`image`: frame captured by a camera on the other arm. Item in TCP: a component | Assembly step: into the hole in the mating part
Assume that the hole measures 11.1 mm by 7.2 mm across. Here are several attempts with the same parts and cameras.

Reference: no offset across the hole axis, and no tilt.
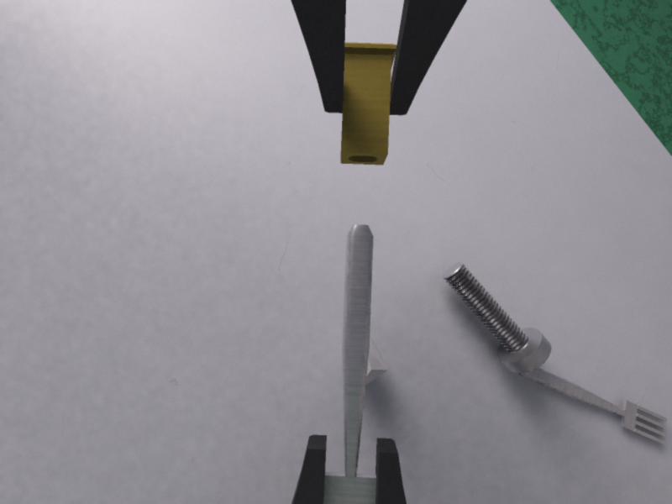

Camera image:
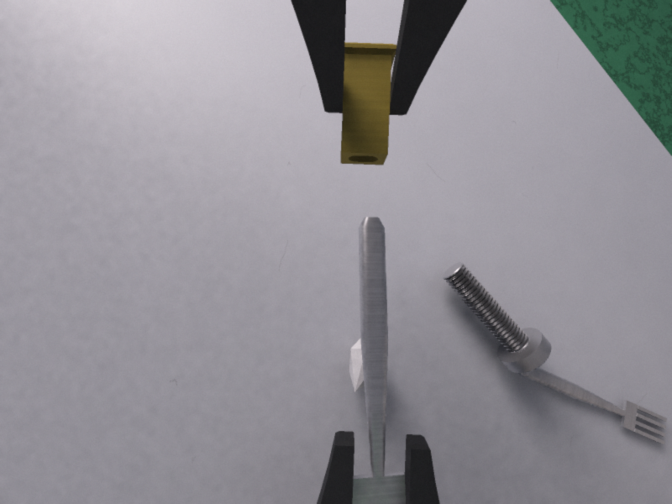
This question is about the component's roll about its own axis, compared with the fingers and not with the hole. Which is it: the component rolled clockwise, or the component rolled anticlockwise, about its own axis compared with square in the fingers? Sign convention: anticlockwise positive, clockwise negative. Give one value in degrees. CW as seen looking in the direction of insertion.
-7.6
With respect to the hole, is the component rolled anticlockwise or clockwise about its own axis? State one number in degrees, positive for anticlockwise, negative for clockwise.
-7.7

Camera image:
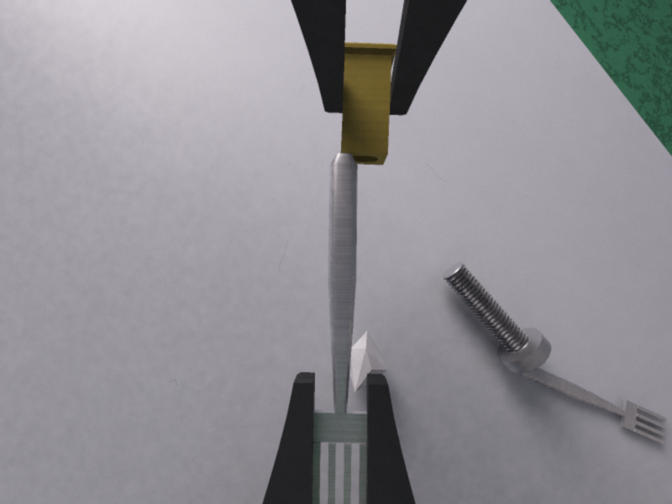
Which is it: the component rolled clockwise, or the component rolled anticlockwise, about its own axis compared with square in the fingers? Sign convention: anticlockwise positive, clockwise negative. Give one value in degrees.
0.0
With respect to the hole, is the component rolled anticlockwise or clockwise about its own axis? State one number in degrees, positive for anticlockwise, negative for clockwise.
0.5

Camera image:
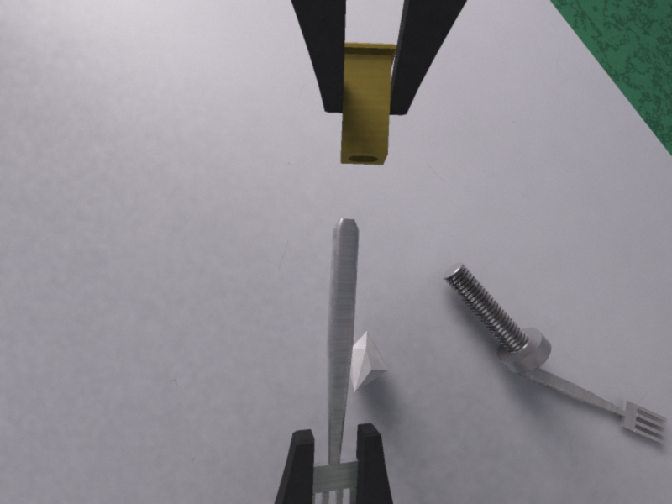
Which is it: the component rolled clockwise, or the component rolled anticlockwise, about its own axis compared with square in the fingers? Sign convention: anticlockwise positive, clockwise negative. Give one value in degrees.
0.0
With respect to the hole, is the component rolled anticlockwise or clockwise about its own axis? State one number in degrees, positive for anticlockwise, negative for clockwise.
-16.4

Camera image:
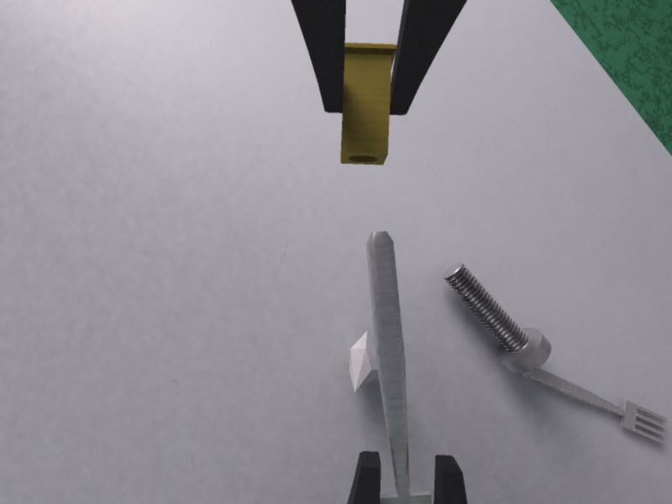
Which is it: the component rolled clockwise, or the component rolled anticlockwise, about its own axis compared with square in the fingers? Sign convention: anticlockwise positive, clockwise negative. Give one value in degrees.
0.1
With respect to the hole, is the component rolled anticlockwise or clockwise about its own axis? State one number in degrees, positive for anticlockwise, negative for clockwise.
0.0

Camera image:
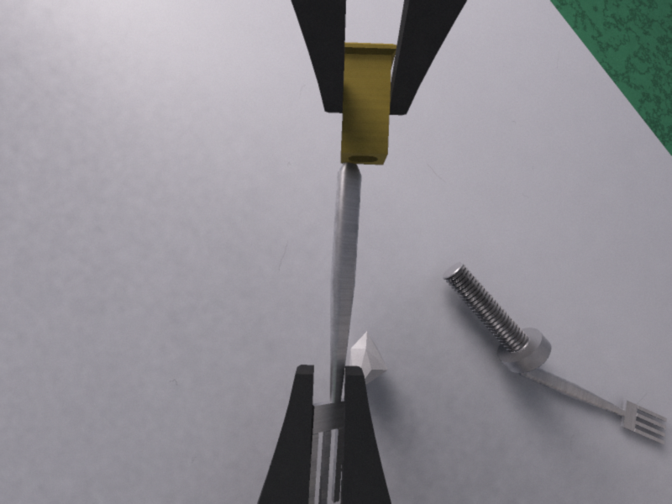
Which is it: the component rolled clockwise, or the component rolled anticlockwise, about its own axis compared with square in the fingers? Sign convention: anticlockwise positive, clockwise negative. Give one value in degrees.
-27.7
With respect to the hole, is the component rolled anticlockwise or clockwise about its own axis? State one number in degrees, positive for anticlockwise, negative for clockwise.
-30.1

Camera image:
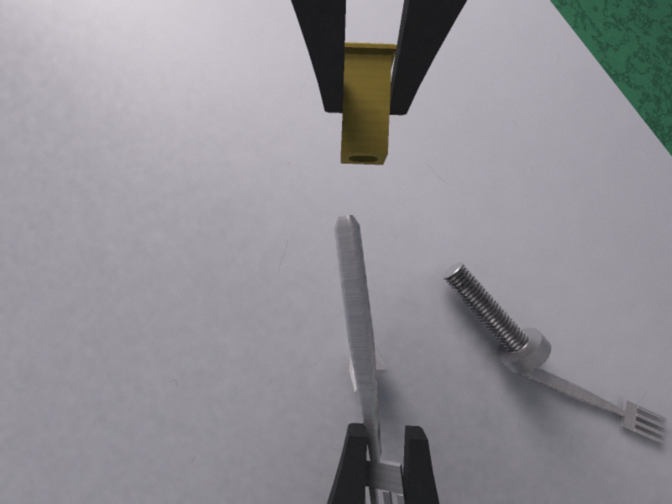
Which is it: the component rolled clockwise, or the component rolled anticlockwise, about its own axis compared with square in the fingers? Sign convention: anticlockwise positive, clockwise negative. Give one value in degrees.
25.8
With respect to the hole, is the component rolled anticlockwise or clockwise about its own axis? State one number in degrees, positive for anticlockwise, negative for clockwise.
25.9

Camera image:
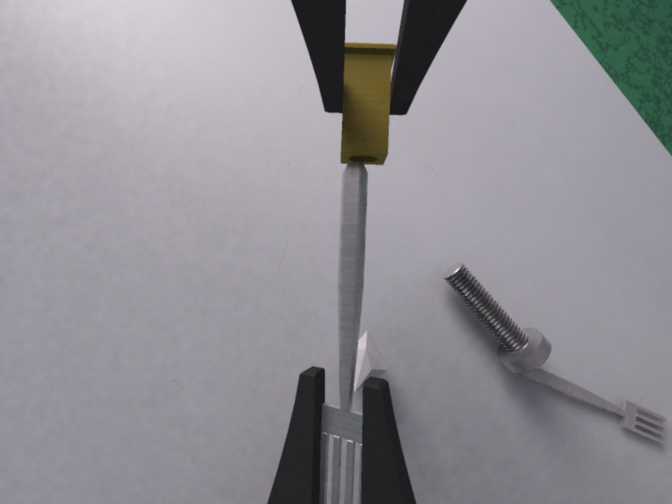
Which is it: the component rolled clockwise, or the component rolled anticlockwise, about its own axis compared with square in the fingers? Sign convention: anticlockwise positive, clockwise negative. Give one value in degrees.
0.0
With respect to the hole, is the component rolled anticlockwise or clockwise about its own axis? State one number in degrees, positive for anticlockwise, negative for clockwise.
26.2
